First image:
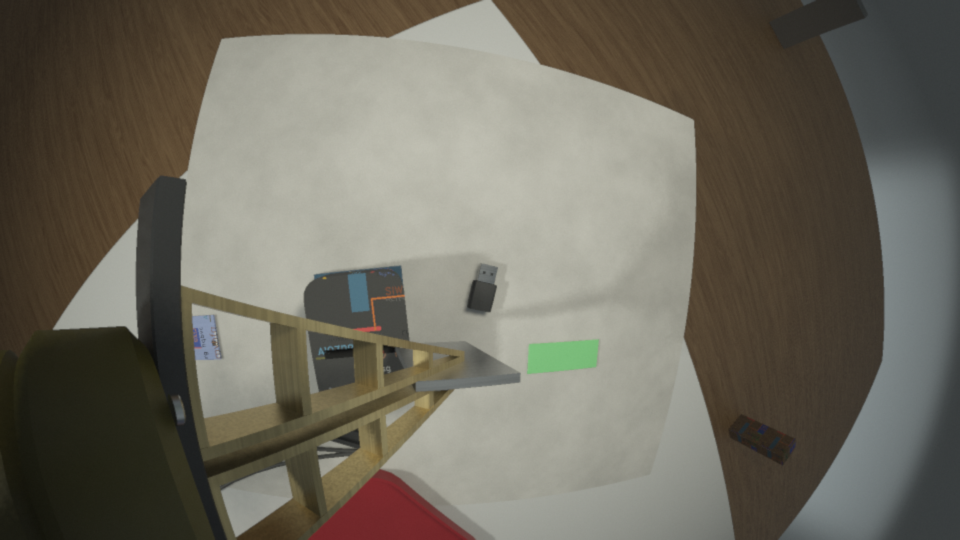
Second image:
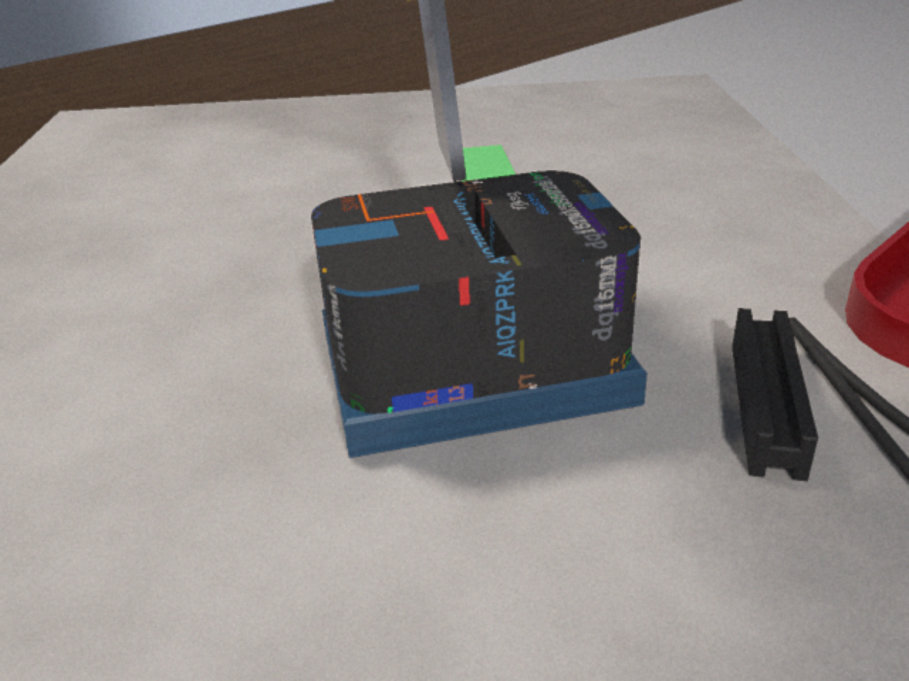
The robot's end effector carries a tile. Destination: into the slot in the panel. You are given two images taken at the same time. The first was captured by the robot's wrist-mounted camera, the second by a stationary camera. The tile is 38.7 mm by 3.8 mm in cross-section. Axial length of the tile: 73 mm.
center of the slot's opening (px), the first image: (359, 351)
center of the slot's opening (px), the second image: (484, 221)

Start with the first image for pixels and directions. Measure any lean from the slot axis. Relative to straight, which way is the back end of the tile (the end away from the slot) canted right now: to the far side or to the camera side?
Camera side

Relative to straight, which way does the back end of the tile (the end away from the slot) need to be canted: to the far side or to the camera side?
Far side
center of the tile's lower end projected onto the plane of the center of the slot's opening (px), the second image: (452, 167)
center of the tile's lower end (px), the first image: (430, 345)
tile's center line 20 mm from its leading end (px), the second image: (442, 90)
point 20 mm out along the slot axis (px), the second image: (482, 144)
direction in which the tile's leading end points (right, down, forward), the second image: [0.13, 0.87, 0.47]
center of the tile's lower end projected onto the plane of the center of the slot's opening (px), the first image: (430, 344)

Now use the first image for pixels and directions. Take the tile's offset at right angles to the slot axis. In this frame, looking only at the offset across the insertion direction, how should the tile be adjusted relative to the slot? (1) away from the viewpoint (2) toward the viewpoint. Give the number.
1

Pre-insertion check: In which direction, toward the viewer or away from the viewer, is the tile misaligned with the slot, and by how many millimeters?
Toward the viewer, 2.6 mm

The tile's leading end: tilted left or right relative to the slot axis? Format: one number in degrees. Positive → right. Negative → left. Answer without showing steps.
-5

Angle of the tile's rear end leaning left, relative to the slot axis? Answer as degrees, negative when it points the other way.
-5
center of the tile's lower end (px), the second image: (451, 161)

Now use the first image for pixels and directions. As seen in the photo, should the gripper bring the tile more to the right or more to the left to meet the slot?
It should bring it more to the left.
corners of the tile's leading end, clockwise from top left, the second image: (438, 144), (450, 142), (467, 179), (453, 182)
